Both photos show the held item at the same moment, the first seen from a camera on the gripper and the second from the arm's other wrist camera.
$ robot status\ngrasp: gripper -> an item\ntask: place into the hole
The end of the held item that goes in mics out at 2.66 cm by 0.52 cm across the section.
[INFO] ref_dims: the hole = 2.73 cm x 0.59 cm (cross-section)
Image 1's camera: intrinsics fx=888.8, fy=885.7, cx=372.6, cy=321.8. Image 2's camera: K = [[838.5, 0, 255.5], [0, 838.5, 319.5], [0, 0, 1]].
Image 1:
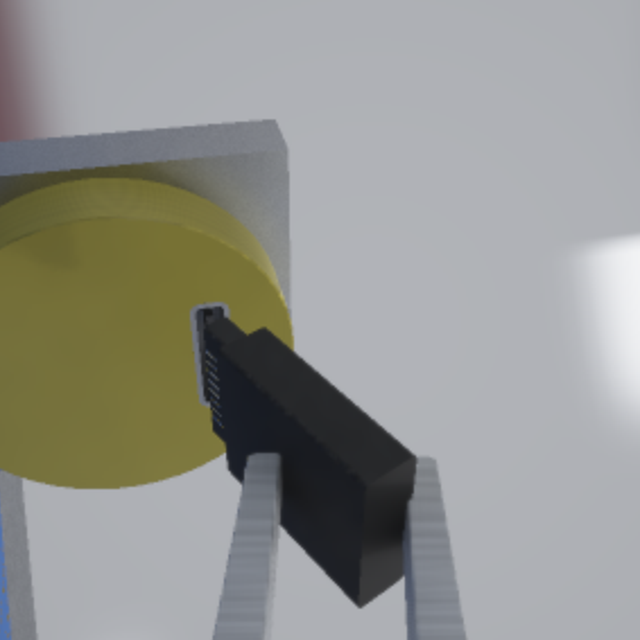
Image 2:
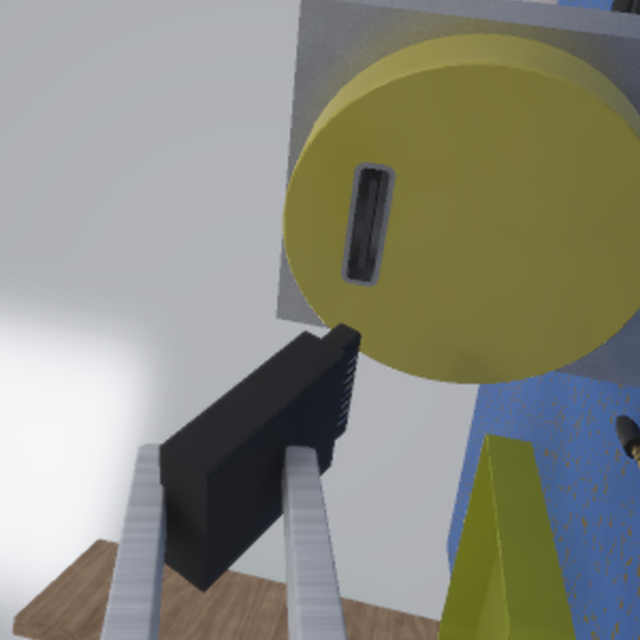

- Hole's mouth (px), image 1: (213, 356)
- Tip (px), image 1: (219, 376)
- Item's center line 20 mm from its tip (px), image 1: (284, 438)
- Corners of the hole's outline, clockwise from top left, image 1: (195, 309), (223, 305), (230, 399), (204, 403)
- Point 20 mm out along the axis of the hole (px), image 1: (227, 419)
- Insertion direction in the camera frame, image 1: [-0.27, -0.61, 0.74]
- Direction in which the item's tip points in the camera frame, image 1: [-0.65, -0.50, 0.57]
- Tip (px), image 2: (343, 378)
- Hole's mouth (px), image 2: (367, 227)
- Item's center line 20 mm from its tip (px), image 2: (281, 434)
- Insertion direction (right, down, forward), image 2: [0.24, -0.60, 0.76]
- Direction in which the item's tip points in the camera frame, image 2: [0.63, -0.46, 0.63]
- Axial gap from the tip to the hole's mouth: 27.0 mm
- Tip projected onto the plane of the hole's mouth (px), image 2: (363, 299)
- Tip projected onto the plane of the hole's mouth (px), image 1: (200, 290)

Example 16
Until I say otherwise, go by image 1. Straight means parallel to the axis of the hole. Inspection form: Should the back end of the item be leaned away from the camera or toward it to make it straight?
The back end should be leaned 3° toward the camera.

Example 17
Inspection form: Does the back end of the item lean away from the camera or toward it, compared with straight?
The back end leans 3° away from the camera.

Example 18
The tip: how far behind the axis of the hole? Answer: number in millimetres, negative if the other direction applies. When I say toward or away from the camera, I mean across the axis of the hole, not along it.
-18.5

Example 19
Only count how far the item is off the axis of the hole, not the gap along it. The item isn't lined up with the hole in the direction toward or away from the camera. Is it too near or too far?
Too near
